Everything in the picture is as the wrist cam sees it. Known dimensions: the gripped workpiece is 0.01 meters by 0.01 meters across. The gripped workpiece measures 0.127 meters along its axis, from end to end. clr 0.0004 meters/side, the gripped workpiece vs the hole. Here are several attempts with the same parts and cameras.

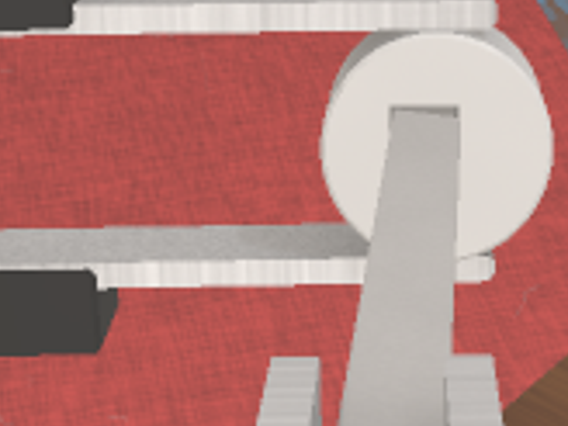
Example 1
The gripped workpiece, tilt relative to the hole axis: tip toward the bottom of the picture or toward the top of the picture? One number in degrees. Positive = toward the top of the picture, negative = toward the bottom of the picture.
3
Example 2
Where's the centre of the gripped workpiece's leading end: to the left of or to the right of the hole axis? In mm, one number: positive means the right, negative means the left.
-0.1
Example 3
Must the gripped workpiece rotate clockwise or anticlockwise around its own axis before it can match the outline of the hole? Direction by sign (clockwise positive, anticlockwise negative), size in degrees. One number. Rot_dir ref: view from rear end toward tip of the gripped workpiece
-7
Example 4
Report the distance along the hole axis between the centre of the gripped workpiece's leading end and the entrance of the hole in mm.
Can't tell exactly from nearly end-on: probably 13 to 41 mm. A side view would help.

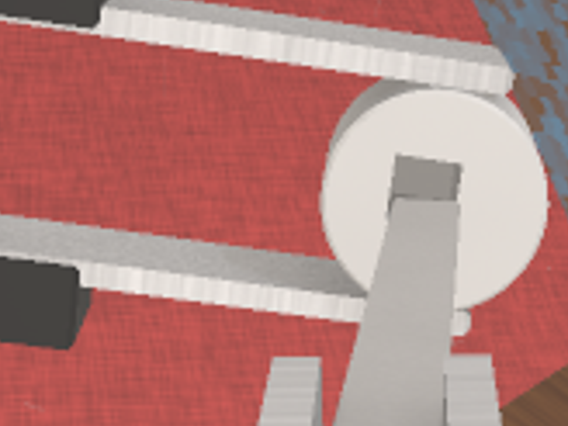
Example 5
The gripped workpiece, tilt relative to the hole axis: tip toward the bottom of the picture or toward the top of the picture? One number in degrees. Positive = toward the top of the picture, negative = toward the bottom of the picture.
-3
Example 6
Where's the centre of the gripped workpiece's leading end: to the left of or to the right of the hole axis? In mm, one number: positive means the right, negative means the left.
0.0
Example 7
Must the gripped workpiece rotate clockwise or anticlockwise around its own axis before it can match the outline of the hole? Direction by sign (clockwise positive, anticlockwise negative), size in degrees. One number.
6
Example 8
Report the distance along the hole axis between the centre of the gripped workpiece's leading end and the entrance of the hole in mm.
Can't tell exactly from nearly end-on: probably 15 to 43 mm. A side view would help.

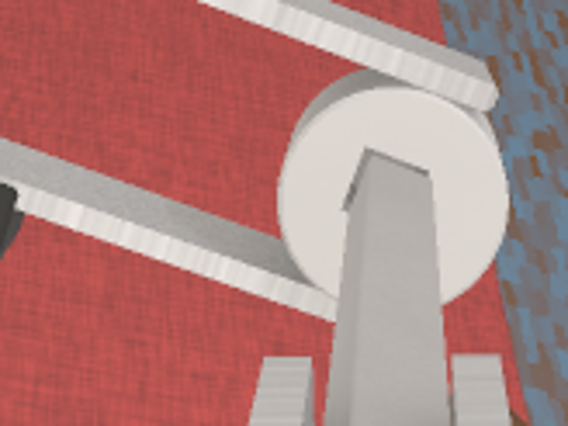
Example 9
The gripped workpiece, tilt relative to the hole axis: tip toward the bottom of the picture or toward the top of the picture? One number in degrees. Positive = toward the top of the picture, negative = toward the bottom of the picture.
0
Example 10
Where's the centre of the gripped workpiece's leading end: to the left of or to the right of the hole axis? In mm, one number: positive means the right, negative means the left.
0.9
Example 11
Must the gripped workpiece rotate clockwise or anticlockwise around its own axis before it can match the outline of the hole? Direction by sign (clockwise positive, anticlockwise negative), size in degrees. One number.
0
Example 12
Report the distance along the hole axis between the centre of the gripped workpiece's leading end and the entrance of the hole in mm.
Can't tell exactly from nearly end-on: probably 10 to 38 mm. A side view would help.

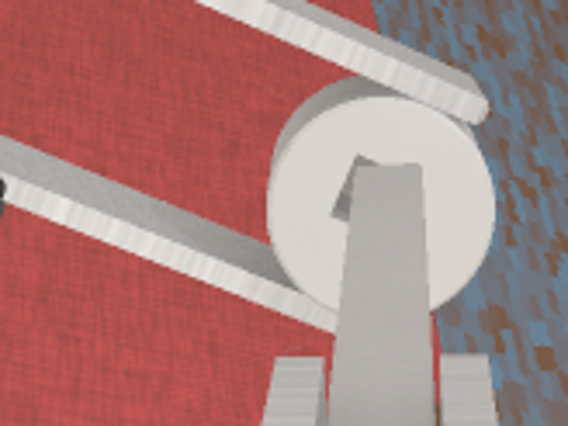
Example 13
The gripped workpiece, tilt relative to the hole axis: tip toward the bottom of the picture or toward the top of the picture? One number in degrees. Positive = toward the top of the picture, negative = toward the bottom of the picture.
0
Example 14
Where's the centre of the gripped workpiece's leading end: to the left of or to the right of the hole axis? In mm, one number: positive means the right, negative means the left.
1.9
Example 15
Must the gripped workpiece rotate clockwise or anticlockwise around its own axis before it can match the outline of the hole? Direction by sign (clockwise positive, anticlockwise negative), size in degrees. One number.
28
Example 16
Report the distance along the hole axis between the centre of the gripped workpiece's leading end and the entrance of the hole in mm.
Can't tell exactly from nearly end-on: probably 12 to 41 mm. A side view would help.

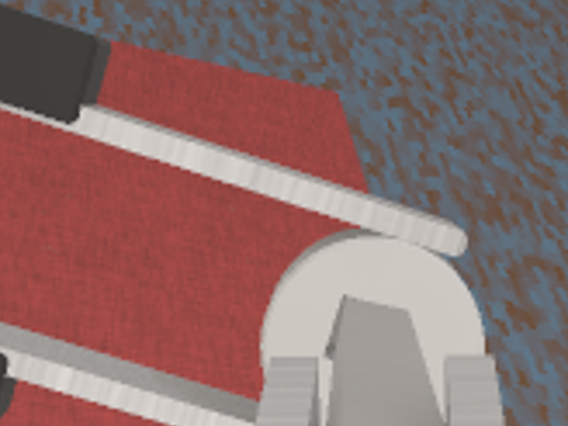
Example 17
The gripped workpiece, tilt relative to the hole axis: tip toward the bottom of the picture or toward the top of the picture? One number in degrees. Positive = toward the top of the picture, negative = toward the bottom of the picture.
-1
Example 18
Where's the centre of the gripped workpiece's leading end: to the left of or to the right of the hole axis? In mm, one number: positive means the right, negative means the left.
0.8
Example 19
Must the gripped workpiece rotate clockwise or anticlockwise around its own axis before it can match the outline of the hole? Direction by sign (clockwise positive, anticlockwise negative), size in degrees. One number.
6
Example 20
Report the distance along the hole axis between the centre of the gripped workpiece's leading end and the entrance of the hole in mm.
Can't tell exactly from nearly end-on: probably 12 to 41 mm. A side view would help.

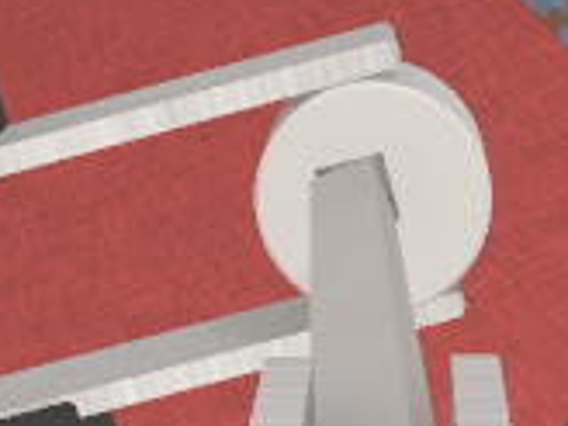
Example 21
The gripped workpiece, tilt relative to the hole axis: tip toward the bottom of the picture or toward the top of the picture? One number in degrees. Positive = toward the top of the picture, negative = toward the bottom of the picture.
0
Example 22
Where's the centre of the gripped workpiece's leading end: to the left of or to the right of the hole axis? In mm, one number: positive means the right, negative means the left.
-0.6
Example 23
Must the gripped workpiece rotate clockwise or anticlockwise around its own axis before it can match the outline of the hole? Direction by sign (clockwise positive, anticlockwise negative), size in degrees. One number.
7
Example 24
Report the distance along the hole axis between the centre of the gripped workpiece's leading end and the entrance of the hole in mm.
Can't tell exactly from nearly end-on: probably 4 to 31 mm. A side view would help.

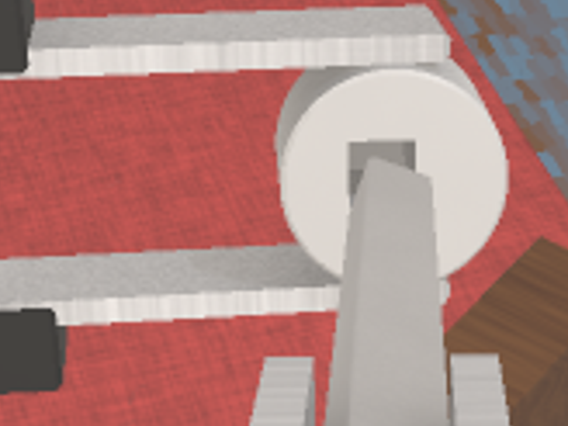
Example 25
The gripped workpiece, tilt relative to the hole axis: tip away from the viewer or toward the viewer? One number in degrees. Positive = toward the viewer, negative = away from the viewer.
-6
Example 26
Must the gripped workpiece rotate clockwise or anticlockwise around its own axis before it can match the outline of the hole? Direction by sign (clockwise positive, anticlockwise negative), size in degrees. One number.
-20
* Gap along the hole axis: 19.2 mm

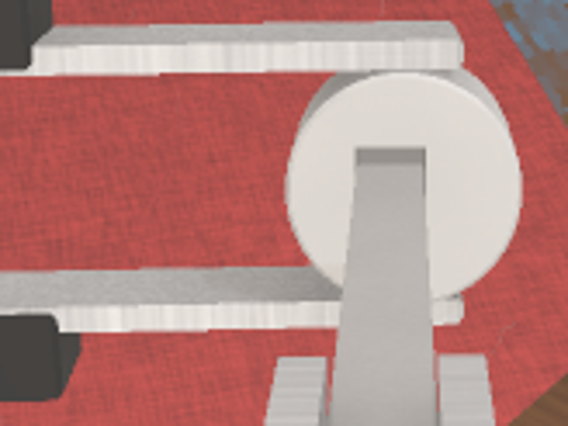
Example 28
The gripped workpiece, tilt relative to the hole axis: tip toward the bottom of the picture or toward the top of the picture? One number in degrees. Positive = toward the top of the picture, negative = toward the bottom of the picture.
0
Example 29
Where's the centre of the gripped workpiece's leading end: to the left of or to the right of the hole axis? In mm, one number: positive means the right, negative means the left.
0.0
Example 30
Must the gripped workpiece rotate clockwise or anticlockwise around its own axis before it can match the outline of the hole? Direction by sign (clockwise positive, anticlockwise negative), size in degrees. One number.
0
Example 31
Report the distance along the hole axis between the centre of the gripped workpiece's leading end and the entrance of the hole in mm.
Can't tell exactly from nearly end-on: probably 5 to 33 mm. A side view would help.
